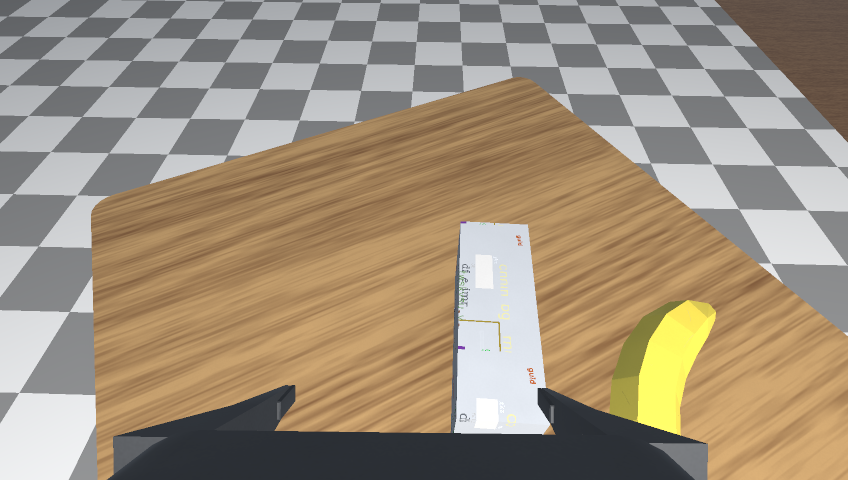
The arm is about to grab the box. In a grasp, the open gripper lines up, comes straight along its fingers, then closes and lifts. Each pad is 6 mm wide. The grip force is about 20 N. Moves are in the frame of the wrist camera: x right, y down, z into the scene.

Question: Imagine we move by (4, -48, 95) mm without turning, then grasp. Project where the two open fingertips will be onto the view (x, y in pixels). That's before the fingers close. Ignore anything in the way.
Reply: (350, 253) and (501, 254)

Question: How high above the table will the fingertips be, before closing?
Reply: 42 mm

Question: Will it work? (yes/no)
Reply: no

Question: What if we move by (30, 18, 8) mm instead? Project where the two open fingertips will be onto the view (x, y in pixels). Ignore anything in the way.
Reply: (380, 432) and (610, 435)

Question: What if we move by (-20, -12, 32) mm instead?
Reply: (271, 340) and (472, 342)

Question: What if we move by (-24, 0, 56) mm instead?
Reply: (279, 353) and (458, 355)

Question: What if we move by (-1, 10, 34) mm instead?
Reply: (316, 387) and (515, 389)

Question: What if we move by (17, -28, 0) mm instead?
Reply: (341, 316) and (583, 318)

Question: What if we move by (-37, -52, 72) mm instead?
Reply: (267, 248) and (432, 249)

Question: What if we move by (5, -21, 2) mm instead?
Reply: (310, 335) and (549, 338)

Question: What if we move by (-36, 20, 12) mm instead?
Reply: (212, 432) and (436, 435)
